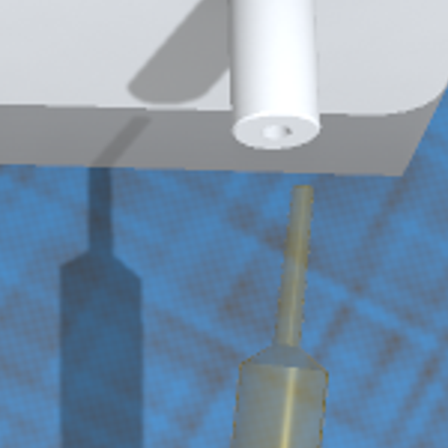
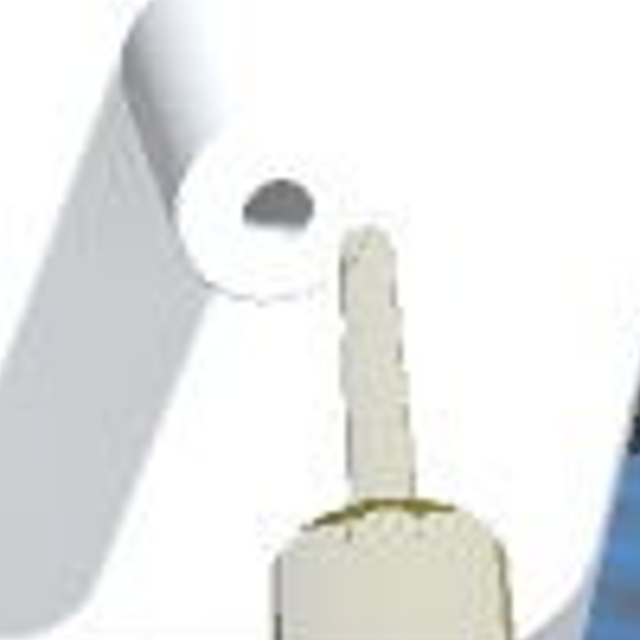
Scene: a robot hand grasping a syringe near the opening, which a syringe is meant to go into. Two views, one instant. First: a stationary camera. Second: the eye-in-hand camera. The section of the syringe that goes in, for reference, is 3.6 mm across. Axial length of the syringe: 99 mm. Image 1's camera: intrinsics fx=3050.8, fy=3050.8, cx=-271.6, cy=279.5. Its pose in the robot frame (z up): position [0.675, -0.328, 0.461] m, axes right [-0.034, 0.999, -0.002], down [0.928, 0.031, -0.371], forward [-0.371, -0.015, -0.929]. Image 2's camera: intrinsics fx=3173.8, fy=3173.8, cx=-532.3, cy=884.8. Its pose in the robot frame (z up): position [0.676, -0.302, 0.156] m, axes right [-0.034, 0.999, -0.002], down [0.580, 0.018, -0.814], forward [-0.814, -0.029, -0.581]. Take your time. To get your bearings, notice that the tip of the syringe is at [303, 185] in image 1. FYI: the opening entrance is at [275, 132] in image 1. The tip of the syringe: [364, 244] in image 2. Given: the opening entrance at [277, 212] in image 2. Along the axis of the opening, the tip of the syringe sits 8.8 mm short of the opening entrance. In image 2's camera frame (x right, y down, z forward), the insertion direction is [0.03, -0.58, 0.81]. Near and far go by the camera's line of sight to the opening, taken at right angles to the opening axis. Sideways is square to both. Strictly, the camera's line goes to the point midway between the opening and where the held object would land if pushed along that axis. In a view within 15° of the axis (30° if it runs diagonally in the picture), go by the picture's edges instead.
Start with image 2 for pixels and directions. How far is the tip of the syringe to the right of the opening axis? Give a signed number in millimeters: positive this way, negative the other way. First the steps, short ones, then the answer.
Tip at [364, 244], opening at [277, 212]
Gap along the axis ≈ 8.8 mm
Pushed straight in, it lands at [335, 182]
Its miss has a component of 65.0 px to the right
Scale that way ≈ 17.82 px/mm
Offset = 65.0 / 17.82 = 3.6 mm
=> +3.6

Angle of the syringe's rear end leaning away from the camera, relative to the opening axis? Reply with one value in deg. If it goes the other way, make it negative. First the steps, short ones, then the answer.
Tip at [364, 244]
20 mm back along its center line: [383, 506]
If it were straight, that would be at [440, 406]
The difference has a component of 80.0 px further from the camera
At about 16.4 px/mm, that's 80.0 / 16.4 = 4.9 mm
Its rear end leans asin(4.9 / 20) = 14° that way, so its tip points nearer to the camera
=> +14

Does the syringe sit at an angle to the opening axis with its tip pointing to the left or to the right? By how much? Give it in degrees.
13 deg right
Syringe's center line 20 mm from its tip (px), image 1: [287, 332]
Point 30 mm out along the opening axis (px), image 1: [283, 336]
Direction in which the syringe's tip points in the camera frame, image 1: [0.11, -0.99, 0.04]
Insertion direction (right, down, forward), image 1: [0.03, -0.93, 0.37]
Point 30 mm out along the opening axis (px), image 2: [378, 449]
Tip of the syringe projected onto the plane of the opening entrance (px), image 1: [301, 126]
